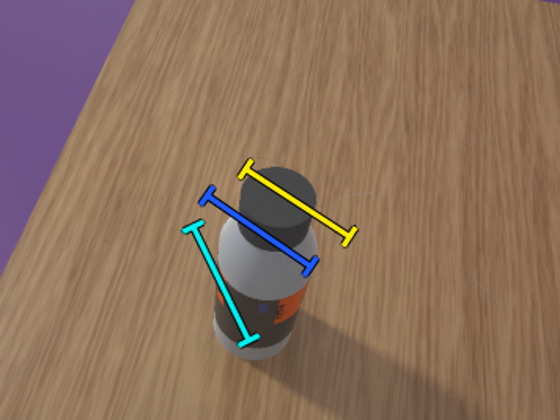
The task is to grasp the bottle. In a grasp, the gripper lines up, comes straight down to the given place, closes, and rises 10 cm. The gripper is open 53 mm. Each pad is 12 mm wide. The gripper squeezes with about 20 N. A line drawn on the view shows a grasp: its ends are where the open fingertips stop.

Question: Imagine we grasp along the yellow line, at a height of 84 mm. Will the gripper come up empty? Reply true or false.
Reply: true
